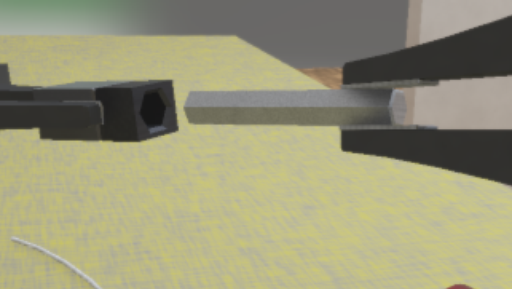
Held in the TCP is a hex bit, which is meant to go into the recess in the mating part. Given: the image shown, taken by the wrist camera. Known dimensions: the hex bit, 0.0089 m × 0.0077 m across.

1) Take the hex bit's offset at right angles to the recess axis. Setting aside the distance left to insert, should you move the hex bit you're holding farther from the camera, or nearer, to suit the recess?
Nearer
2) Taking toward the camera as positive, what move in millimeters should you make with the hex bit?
3 mm
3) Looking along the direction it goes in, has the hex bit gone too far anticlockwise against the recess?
No
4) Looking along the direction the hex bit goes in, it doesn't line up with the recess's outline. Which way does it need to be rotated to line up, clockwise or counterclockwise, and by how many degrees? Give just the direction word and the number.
counterclockwise 12
